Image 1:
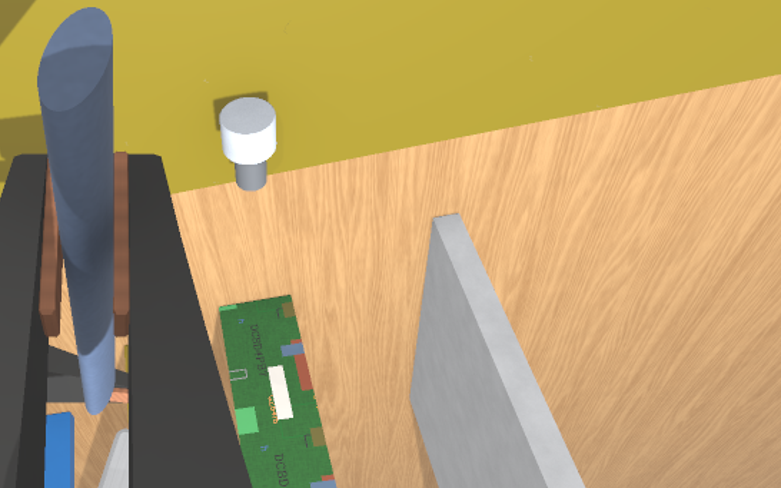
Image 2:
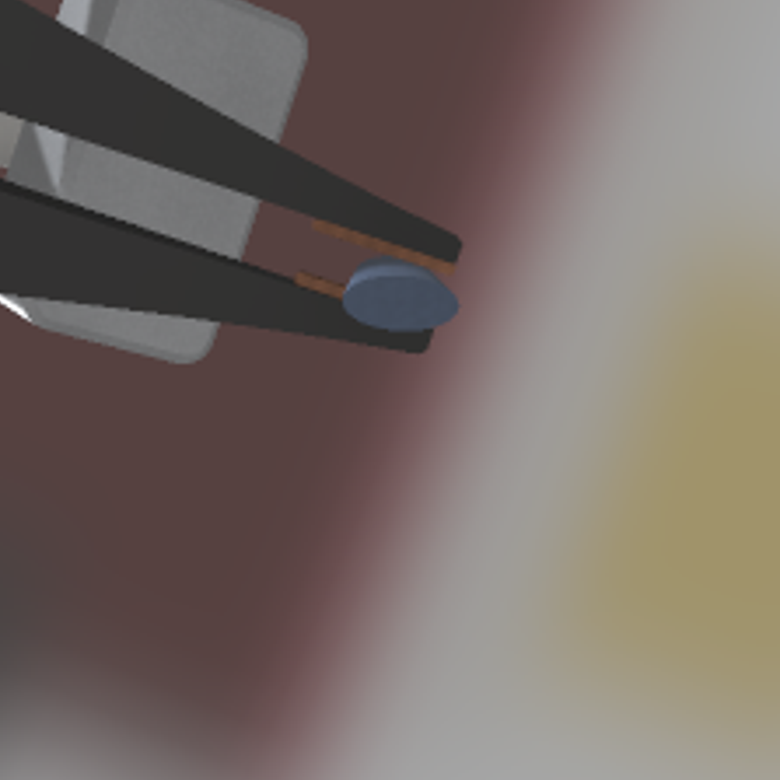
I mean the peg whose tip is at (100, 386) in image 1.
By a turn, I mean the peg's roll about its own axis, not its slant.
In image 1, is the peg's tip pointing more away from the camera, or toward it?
away

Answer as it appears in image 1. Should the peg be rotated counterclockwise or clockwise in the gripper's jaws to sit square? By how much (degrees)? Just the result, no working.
15° counterclockwise
